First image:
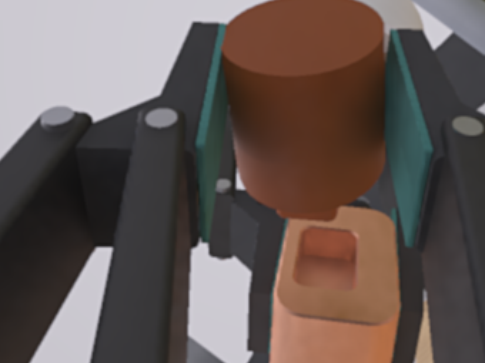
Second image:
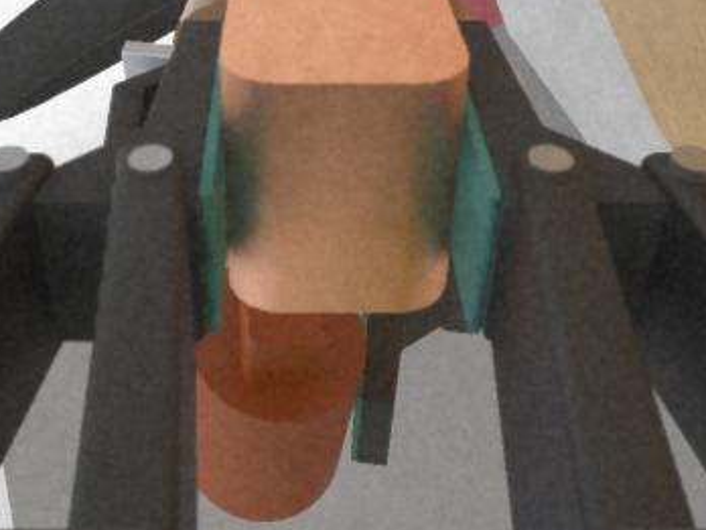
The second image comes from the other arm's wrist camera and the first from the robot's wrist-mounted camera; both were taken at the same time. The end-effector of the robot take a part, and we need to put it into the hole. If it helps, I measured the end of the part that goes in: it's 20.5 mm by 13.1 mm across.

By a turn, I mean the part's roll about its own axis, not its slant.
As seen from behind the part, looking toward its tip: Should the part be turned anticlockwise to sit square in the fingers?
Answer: Yes

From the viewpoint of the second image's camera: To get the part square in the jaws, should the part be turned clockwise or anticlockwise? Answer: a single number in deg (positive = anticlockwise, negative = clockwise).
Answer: -12

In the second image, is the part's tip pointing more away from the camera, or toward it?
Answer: Toward

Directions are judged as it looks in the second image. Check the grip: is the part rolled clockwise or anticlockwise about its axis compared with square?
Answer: Anticlockwise

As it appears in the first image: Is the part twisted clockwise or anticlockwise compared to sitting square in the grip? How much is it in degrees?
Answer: 12° clockwise
